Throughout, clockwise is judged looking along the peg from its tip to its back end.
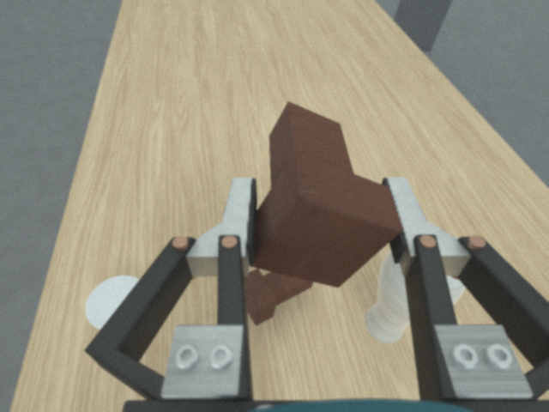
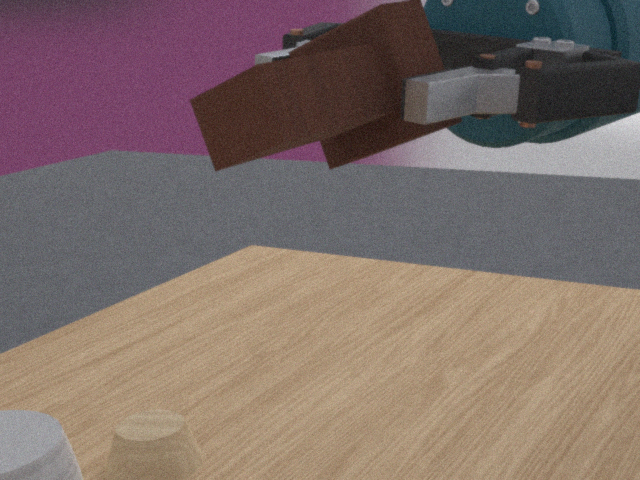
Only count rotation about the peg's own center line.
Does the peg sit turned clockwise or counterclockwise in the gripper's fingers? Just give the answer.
counterclockwise
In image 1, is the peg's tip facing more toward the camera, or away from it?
away
